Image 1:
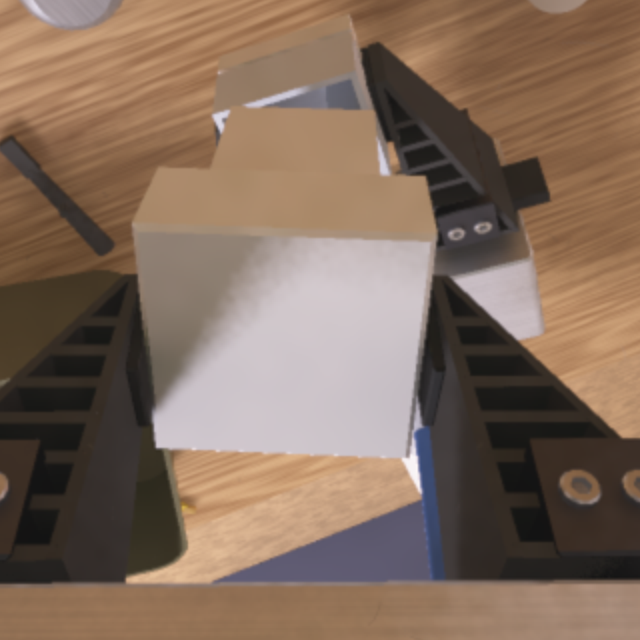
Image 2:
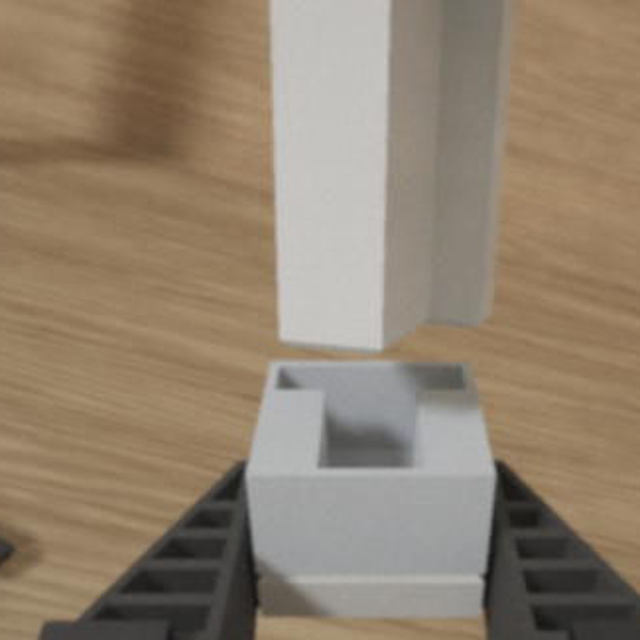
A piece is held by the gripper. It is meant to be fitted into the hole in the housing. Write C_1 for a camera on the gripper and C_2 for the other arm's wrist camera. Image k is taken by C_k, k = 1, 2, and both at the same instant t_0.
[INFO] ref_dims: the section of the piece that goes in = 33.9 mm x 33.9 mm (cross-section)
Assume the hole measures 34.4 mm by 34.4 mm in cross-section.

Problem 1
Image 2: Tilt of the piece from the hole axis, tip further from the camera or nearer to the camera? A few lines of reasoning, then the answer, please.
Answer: If it were straight, the piece would be seen about 66° from end-on
It's seen about 78° from end-on
Its tail end leans 78 - 66 = 12° further from the camera, so its tip points nearer to the camera
Answer: Nearer
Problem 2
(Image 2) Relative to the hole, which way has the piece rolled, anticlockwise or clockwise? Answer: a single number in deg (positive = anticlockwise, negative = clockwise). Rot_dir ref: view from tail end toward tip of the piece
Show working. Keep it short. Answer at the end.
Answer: Across its tip, its midline runs from [281, 322] to [462, 339]
Matched to the hole, that would run from [273, 328] to [464, 332]
So it's rolled about 20° clockwise
Answer: -20
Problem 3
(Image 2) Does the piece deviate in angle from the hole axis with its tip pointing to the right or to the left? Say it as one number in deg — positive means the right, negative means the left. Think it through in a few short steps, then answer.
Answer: Tip at [368, 330]
30 mm back along its center line: [372, 131]
If it were straight, that would be at [368, 135]
The difference has a component of 3.7 px to the right
At about 6.82 px/mm, that's 3.7 / 6.82 = 0.5 mm
Its tail end leans asin(0.5 / 30) = 1° that way, so its tip points to the left
Answer: -1
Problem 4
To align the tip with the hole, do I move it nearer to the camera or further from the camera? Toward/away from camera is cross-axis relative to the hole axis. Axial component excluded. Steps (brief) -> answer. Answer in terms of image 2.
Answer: Image 2: tip at [368, 330], hole at [370, 412]
Image 1: tip at [301, 172], hole at [306, 153]
Let g be the gap along the axis, d the offset away from image 2's camera, and s the offset to the right in image 2
s ≈ -0.3 mm
In image 2 it looks 13.4 mm out along the axis: 0.86 g + 0.5 d = 13.4
In image 1 it looks 4.7 mm out along the axis: 0.57 g - 0.78 d - 0.24 s = 4.7
Solving: g = 13.4 mm, d = 3.8 mm
Answer: Nearer
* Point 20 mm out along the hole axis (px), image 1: [308, 200]
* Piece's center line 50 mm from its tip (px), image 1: [290, 276]
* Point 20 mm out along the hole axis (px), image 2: [370, 300]
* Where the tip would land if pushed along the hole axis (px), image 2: [368, 401]
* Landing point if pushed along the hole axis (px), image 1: [300, 142]
